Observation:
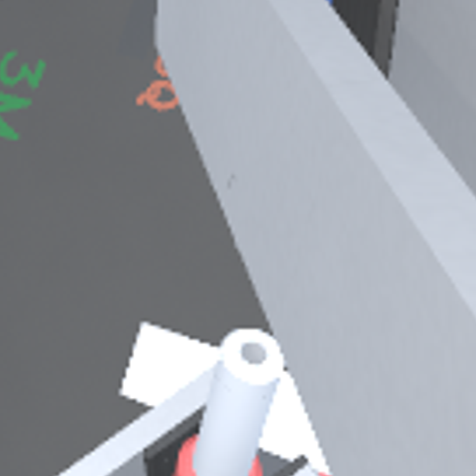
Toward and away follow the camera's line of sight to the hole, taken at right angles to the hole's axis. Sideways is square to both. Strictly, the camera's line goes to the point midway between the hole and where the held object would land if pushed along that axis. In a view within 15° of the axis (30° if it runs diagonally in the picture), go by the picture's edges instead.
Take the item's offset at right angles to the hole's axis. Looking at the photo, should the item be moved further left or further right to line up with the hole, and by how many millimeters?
Further right, 4 mm
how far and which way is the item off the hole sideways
4 mm left
